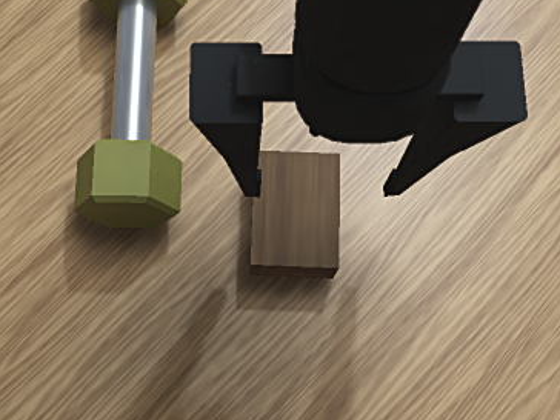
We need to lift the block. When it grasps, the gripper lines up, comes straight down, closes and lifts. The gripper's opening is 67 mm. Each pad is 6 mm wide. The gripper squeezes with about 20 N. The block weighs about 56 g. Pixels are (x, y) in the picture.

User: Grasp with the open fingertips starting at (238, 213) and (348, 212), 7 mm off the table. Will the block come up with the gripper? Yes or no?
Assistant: Yes
